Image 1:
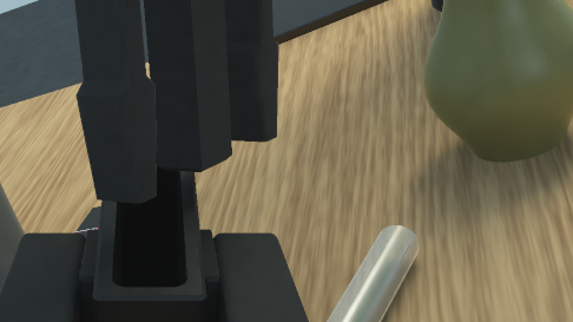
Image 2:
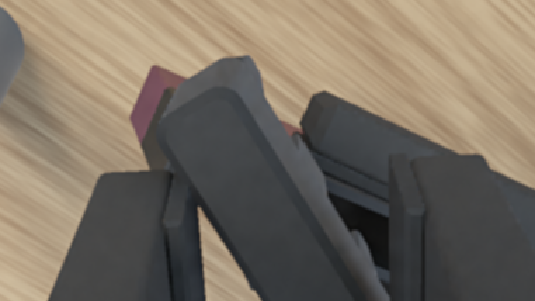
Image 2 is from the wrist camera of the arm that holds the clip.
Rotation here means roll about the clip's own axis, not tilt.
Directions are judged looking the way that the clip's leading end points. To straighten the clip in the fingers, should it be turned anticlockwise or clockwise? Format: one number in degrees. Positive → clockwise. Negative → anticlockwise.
28
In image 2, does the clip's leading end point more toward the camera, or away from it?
away
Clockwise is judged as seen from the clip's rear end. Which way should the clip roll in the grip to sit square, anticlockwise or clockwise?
clockwise
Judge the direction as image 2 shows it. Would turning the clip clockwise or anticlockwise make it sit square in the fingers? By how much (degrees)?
28° clockwise
